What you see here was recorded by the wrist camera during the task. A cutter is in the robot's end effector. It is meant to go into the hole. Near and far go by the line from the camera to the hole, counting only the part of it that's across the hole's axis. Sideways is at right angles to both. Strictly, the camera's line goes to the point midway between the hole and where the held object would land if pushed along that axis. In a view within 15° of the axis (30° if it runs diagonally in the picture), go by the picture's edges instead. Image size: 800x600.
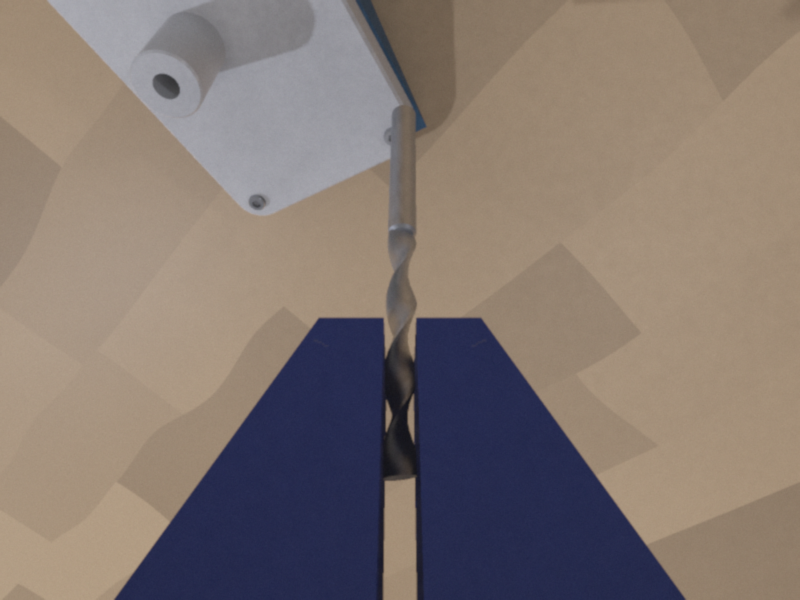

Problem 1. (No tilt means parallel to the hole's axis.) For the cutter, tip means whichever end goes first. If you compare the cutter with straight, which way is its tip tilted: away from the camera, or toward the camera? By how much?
Toward the camera, 8 degrees
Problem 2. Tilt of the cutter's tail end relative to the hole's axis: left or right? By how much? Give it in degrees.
Right, 3°
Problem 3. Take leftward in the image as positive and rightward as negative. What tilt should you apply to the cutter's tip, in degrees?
-3°
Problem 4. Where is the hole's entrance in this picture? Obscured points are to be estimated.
[166, 86]
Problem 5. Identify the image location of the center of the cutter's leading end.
[403, 113]
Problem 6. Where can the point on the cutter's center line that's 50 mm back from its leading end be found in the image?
[400, 360]
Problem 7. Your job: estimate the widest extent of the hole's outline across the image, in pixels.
31 px
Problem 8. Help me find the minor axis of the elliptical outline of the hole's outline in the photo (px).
22 px
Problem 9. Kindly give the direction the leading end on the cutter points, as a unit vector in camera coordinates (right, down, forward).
[0.01, -0.83, 0.56]
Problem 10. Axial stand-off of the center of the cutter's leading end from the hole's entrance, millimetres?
2.9 mm
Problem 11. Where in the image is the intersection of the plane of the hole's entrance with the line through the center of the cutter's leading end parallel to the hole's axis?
[403, 106]
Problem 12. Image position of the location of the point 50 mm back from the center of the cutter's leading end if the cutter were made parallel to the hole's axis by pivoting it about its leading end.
[405, 327]
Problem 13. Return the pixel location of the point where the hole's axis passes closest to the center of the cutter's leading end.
[161, 94]
